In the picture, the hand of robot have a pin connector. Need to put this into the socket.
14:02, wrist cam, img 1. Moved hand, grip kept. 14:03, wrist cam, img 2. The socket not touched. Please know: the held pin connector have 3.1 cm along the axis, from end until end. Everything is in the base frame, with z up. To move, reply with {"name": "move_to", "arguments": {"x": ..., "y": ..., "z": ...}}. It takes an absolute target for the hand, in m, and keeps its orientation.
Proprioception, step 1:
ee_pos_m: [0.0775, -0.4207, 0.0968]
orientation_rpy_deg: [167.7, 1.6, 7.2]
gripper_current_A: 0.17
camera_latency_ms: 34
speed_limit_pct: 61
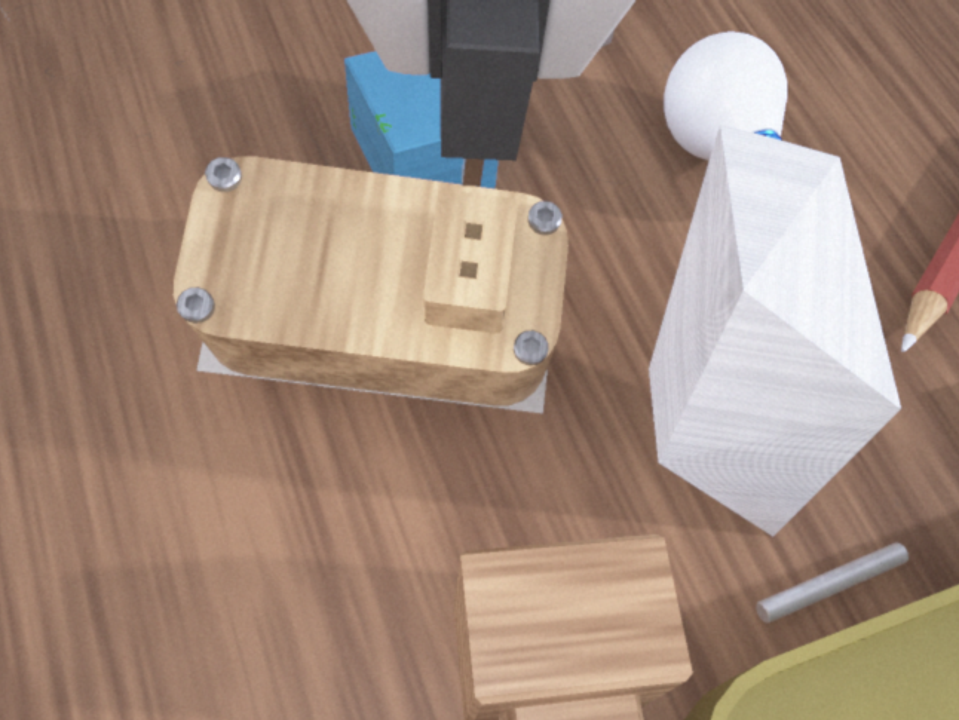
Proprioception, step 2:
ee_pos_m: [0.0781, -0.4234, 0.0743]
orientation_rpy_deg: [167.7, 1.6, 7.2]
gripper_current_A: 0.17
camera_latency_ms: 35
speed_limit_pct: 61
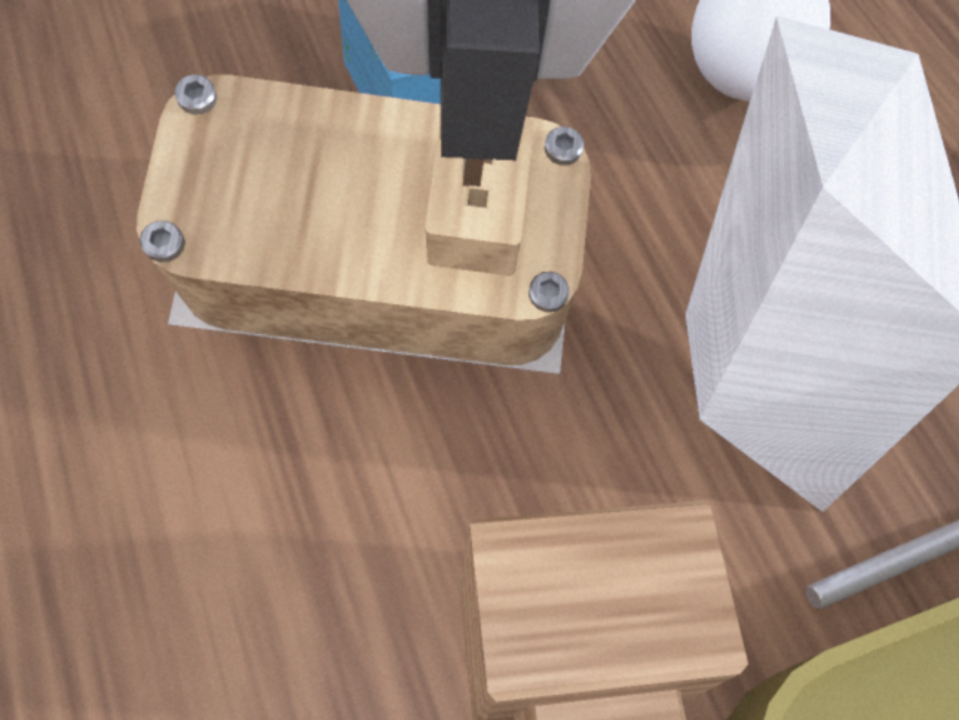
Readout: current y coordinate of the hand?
-0.4234
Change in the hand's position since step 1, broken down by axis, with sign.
[0.0006, -0.0027, -0.0225]
